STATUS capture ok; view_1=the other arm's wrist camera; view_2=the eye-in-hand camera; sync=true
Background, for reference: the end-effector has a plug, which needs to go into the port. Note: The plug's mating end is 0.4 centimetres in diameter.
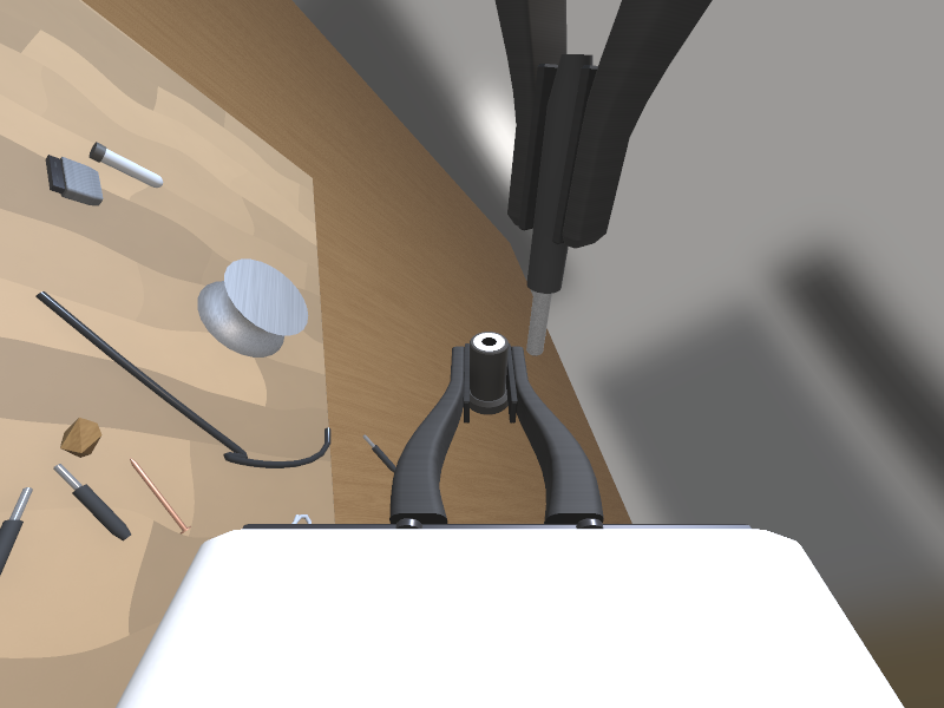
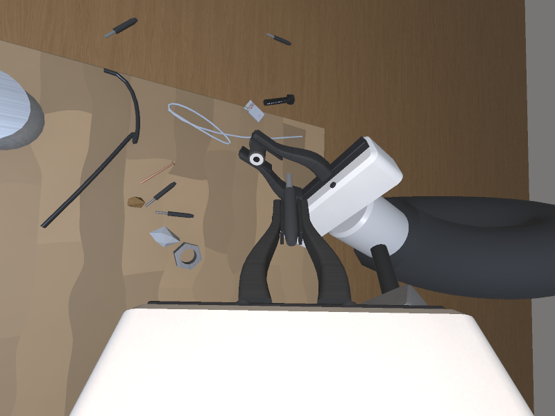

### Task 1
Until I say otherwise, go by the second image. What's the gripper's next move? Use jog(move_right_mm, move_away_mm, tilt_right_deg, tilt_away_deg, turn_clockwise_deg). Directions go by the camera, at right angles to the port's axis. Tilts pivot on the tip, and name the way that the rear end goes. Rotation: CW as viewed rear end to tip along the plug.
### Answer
jog(-22.6, -3.2, 0, 1, 0)
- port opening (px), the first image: (489, 341)
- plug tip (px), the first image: (534, 352)
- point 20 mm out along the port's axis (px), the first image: (491, 281)
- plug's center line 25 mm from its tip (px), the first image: (548, 254)
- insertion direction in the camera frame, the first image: [0.00, 0.80, 0.60]
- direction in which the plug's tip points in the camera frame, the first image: [-0.02, 0.80, 0.59]
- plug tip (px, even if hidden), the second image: (288, 175)
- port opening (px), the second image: (256, 159)
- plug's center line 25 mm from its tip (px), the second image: (289, 199)
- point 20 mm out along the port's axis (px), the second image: (253, 176)
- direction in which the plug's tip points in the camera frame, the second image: [0.01, -0.67, 0.74]
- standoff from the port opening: 11.3 mm
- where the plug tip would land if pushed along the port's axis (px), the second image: (288, 165)
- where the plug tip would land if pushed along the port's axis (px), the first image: (530, 387)
